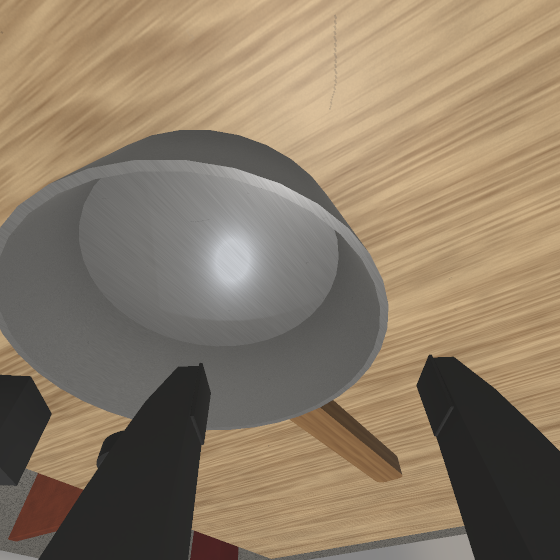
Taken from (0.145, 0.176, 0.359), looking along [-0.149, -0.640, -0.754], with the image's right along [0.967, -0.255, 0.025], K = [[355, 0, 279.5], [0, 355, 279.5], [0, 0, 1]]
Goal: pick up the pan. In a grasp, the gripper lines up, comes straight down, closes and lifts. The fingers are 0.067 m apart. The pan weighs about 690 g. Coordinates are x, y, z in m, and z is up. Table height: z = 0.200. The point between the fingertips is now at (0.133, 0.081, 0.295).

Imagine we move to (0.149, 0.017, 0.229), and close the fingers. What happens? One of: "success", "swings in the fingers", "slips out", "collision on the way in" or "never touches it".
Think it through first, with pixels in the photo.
Open fingertips: (292, 333) and (412, 329)
Their height above the table: 0.029 m
Way in: clear.
The fingers overlap it by 0.028 m from their tips.
Width at the pads: 0.015 m
Once gripped, the pads press on it about 15° from head-on.
Weight: about 690 g
Center of mass: (220, 296), 0.072 m horizontally from the middle of where it's gripped
That's more twist than the pads can resist.
Answer: swings in the fingers

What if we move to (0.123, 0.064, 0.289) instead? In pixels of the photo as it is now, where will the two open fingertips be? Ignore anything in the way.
(201, 393) and (388, 386)

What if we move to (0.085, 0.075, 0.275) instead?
(102, 362) and (276, 356)

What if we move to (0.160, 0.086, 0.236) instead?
(280, 238) and (441, 232)

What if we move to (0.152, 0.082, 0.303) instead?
(264, 390) and (499, 381)
